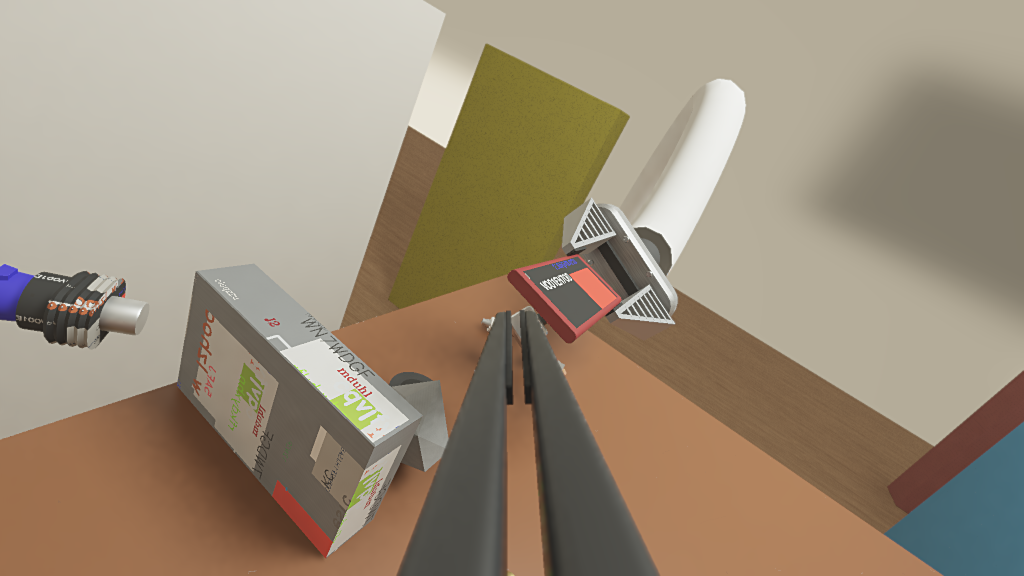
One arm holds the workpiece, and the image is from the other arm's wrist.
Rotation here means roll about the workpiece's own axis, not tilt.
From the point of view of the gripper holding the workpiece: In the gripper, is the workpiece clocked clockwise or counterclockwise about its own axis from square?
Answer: clockwise
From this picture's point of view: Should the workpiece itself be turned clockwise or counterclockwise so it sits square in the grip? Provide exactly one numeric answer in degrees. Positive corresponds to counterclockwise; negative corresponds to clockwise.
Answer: -12
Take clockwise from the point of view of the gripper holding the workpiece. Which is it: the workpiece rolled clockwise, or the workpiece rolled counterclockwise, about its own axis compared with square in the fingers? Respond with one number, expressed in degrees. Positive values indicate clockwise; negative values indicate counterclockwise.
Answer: 12
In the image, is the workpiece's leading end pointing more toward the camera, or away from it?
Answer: toward
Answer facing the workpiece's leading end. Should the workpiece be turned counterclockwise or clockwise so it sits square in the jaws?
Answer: clockwise
